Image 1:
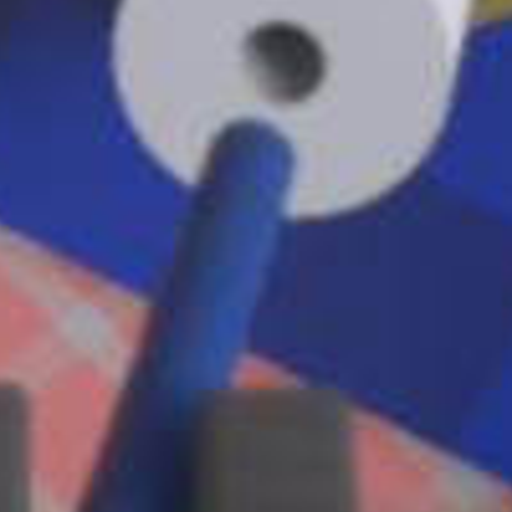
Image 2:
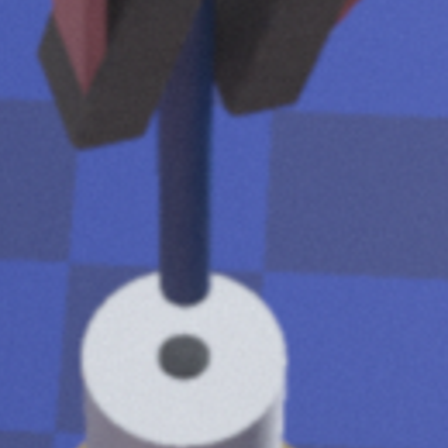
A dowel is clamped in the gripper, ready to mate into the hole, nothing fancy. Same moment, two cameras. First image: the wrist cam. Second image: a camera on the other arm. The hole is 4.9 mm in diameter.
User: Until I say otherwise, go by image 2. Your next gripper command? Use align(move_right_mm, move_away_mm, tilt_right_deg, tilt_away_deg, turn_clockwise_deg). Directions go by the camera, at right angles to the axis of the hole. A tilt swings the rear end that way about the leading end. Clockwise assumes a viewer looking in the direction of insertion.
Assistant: align(-0.1, 0.0, 0, 0, 0)
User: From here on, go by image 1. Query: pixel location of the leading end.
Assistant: x=251, y=159
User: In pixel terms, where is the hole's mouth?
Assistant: x=281, y=63
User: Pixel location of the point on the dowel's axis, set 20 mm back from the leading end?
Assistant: x=188, y=347
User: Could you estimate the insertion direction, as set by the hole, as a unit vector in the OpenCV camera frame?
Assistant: [0.22, -0.35, 0.91]
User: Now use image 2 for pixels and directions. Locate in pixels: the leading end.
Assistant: x=185, y=285
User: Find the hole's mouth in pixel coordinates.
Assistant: x=183, y=356
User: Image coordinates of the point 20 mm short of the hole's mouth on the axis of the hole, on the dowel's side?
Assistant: x=184, y=237
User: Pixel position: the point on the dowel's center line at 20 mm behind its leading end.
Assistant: x=185, y=156
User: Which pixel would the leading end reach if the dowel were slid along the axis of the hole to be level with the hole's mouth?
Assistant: x=185, y=356
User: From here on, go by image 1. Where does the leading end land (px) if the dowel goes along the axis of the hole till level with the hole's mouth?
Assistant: x=283, y=63
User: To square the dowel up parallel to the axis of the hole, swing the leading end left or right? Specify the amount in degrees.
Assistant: 0 deg
